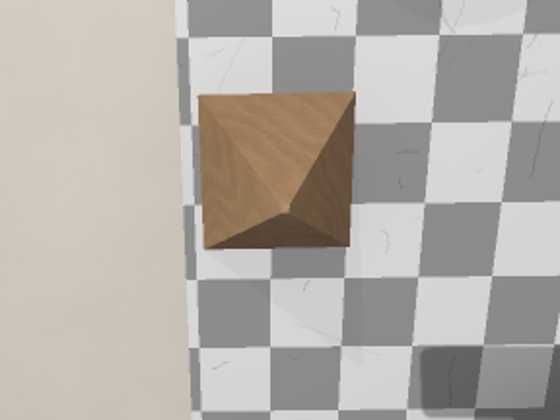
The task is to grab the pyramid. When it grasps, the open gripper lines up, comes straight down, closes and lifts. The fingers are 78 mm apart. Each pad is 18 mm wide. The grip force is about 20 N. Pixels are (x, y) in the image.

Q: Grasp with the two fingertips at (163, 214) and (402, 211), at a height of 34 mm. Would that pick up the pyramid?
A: Yes.
